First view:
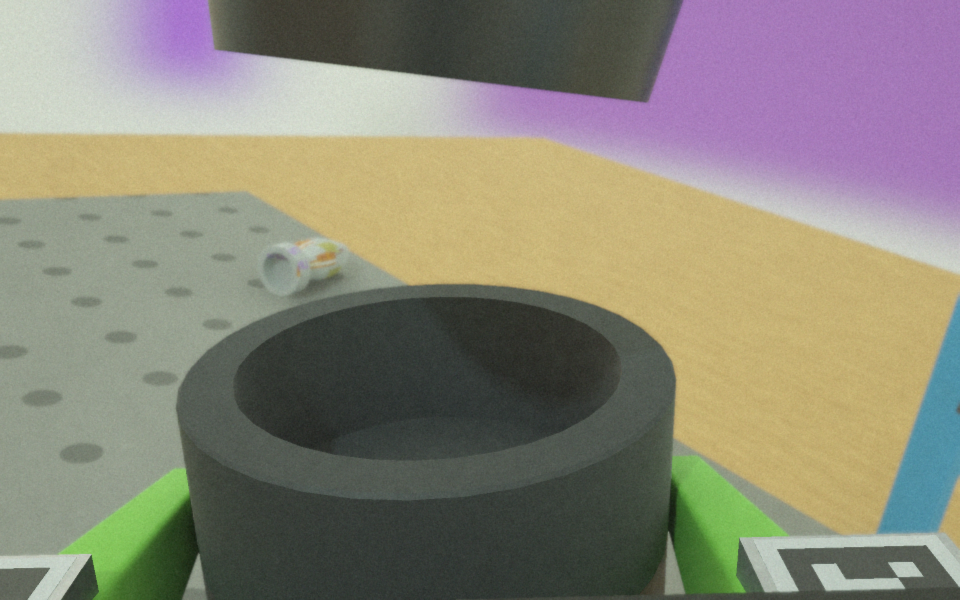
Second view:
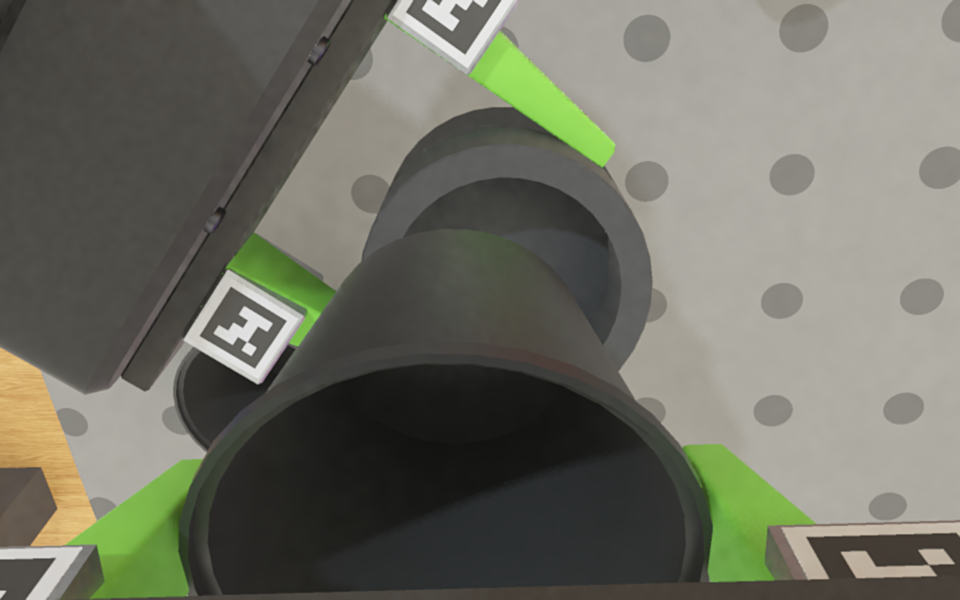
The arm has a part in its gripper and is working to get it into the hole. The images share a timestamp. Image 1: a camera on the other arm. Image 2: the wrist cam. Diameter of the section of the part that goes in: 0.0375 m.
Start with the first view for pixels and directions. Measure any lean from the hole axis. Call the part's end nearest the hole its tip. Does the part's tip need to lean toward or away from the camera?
It needs to lean away from the camera.

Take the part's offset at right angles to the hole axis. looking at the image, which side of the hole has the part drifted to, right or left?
right

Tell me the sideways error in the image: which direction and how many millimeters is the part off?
Right, 1.9 mm

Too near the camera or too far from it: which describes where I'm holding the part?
Too near the camera.

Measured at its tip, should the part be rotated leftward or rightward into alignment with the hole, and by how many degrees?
Rightward, 9°

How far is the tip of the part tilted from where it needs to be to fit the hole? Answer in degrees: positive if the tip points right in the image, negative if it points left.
-9°
